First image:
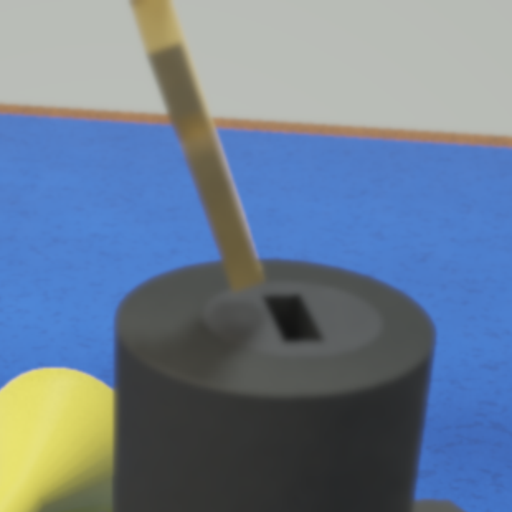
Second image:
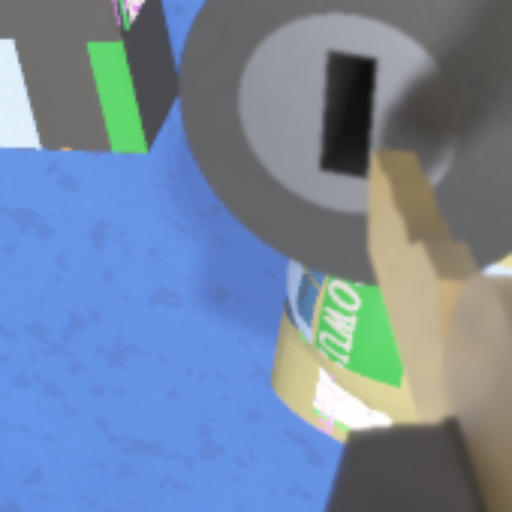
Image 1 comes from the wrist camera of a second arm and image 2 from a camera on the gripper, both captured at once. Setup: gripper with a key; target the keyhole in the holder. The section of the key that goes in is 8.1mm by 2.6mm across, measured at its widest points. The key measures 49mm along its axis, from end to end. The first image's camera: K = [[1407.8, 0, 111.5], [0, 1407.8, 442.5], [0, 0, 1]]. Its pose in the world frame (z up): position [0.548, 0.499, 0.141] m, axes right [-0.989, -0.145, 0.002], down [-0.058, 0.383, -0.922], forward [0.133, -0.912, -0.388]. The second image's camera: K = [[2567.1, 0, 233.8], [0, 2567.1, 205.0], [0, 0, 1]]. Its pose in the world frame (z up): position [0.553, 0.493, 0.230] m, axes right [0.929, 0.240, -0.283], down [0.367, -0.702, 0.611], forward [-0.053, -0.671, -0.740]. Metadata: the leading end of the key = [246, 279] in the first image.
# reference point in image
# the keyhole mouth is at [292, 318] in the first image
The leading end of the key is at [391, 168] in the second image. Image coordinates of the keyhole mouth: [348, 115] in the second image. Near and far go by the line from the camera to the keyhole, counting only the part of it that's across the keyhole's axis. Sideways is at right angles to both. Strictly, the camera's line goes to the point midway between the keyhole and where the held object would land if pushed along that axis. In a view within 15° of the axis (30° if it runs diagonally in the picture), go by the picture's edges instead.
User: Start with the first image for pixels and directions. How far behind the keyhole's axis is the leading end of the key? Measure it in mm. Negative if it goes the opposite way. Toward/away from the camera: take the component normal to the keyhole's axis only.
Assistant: 0.7

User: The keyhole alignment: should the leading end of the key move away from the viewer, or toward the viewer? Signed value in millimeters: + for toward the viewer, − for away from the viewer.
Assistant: 0.7

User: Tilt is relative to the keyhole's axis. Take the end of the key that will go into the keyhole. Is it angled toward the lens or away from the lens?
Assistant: Away from the lens
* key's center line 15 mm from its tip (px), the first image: [189, 113]
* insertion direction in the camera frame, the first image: [-0.01, 0.86, 0.50]
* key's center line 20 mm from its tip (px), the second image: [444, 328]
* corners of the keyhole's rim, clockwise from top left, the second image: [327, 48], [378, 57], [368, 179], [319, 170]
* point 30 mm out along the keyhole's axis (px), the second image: [213, 387]
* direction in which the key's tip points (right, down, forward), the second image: [-0.09, -0.45, 0.89]
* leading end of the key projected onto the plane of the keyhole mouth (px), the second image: [401, 146]
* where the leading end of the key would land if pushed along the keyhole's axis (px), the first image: [244, 311]
